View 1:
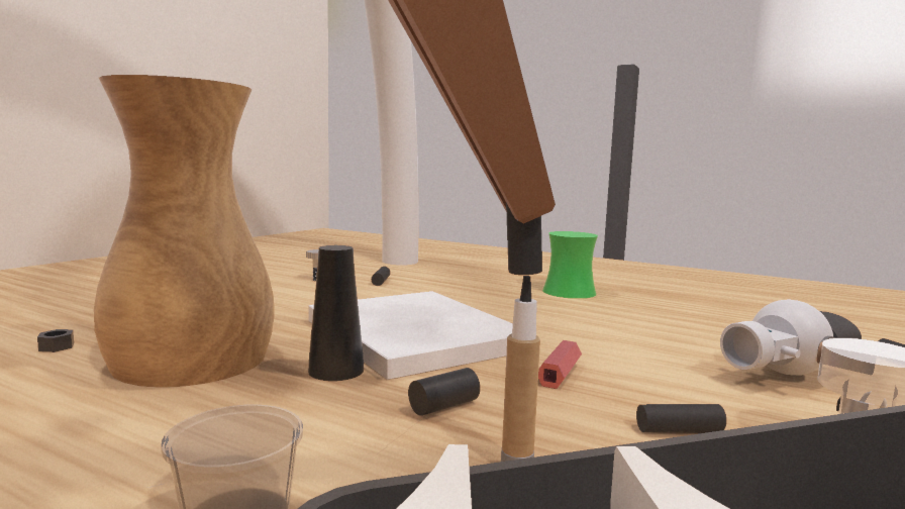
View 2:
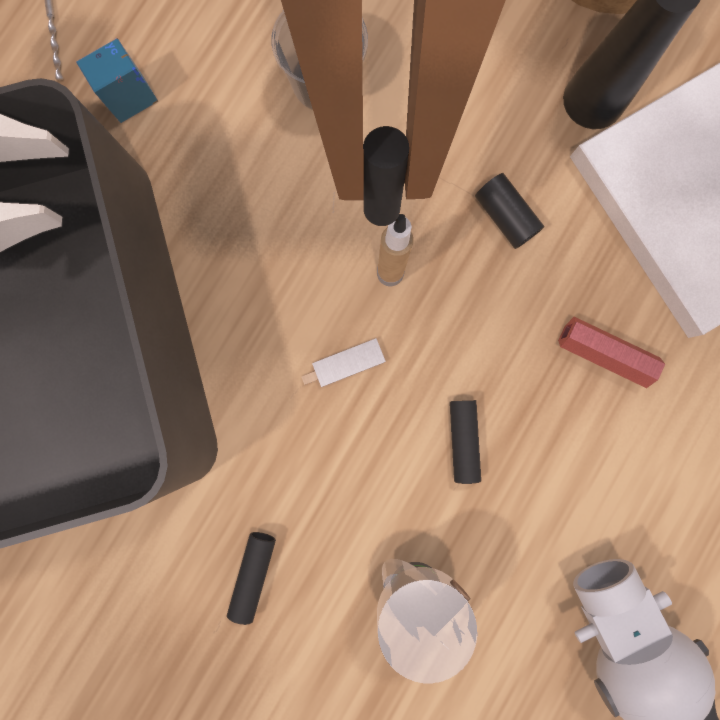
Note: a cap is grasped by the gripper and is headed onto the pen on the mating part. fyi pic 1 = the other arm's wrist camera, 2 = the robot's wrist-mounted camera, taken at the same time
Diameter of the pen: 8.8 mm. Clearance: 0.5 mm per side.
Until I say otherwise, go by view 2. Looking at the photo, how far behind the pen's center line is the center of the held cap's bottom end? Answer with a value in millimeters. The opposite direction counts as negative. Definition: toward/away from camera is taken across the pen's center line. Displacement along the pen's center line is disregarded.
+0.8
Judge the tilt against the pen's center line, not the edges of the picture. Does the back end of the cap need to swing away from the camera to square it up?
No
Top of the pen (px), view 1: (527, 276)
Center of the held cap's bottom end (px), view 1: (525, 271)
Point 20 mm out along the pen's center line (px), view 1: (529, 220)
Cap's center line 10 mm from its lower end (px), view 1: (524, 243)
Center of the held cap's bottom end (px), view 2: (381, 209)
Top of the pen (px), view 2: (401, 217)
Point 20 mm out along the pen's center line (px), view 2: (406, 193)
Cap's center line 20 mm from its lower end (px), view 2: (383, 177)
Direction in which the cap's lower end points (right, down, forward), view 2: [0.01, 0.16, 0.99]
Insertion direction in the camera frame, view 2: [0.01, 0.08, 1.00]
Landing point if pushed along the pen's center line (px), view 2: (381, 212)
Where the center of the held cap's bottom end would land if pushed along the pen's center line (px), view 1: (525, 279)
